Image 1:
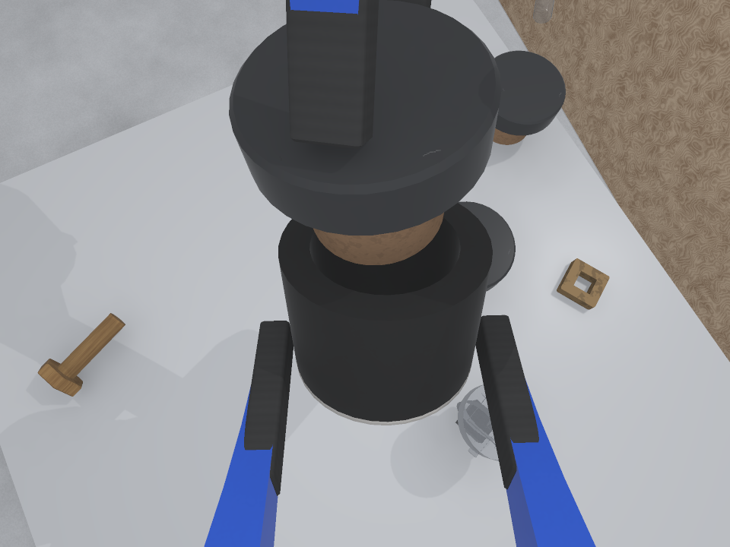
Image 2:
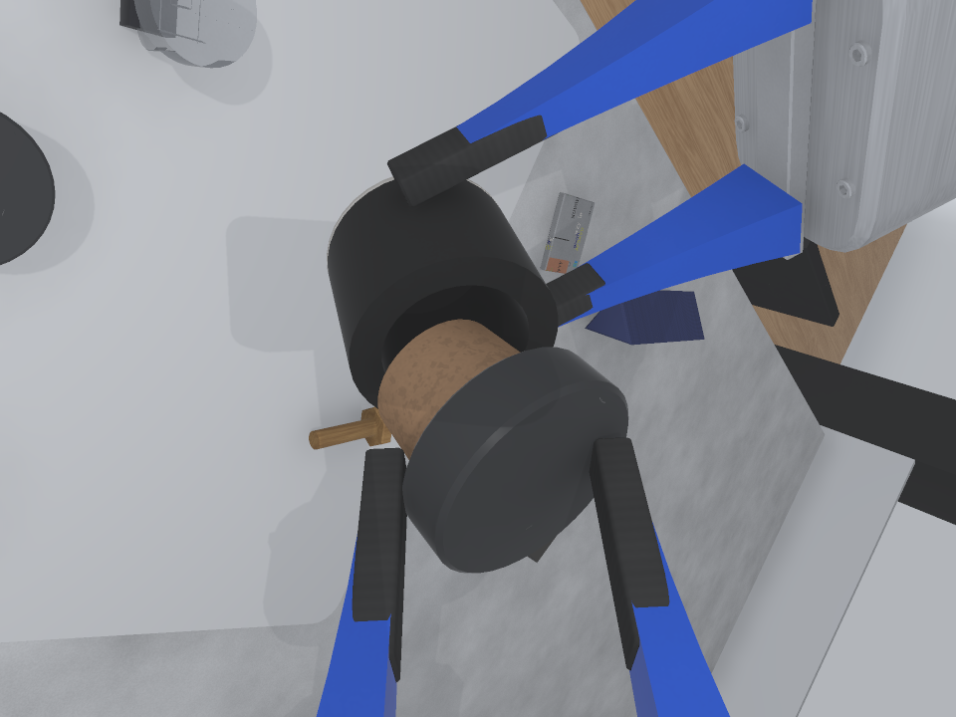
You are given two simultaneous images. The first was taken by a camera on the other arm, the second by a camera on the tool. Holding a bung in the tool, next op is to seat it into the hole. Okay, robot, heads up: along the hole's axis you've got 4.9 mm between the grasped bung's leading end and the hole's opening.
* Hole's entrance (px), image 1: [384, 242]
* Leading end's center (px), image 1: [376, 207]
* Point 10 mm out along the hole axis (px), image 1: [385, 204]
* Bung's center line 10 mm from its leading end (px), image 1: [373, 178]
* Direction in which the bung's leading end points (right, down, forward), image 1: [0.09, 0.48, 0.87]
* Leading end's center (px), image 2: [439, 379]
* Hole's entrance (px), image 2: [457, 347]
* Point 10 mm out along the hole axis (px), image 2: [470, 379]
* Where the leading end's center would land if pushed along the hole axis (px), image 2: [433, 364]
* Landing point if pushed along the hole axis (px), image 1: [376, 225]
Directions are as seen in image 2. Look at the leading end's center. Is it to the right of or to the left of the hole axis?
Left
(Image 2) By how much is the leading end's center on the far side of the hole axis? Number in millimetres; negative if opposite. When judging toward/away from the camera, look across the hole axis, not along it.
2.1
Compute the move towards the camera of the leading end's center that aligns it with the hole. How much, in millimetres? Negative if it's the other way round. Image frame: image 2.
2.1
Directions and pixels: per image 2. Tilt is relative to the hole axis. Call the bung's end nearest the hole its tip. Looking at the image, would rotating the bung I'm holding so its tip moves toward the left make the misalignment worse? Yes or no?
Yes
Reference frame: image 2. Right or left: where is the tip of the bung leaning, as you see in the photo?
left
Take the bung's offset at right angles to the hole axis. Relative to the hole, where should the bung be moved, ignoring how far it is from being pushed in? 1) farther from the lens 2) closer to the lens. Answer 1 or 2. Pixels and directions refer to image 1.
2
